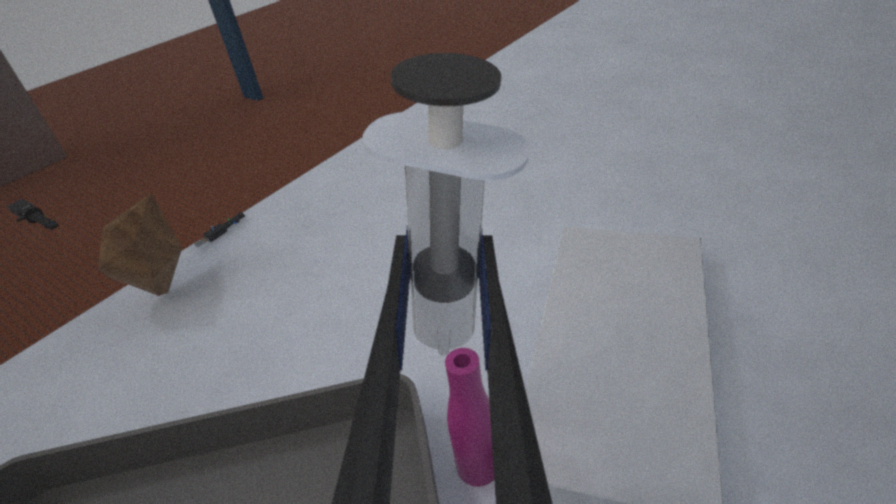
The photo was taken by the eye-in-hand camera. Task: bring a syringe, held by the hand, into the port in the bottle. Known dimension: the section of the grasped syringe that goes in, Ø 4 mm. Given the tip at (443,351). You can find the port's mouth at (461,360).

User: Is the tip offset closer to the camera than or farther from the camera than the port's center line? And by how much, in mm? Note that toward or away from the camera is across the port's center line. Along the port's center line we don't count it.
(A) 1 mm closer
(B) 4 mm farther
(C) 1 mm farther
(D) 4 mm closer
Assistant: D
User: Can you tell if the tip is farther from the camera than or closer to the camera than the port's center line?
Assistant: closer
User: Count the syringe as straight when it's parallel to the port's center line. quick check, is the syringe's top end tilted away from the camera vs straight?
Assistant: no
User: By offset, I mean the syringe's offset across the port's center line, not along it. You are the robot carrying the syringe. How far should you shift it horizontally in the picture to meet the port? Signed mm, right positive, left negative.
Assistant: +5 mm
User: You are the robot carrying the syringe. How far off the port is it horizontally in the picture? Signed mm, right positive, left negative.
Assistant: -5 mm
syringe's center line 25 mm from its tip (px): (444,296)
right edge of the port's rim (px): (470,359)
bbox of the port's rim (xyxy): [453, 354, 470, 367]
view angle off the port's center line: 40.3°
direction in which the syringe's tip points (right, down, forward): [-0.01, 0.75, 0.66]
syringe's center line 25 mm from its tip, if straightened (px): (432,292)
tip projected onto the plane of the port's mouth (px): (447,372)
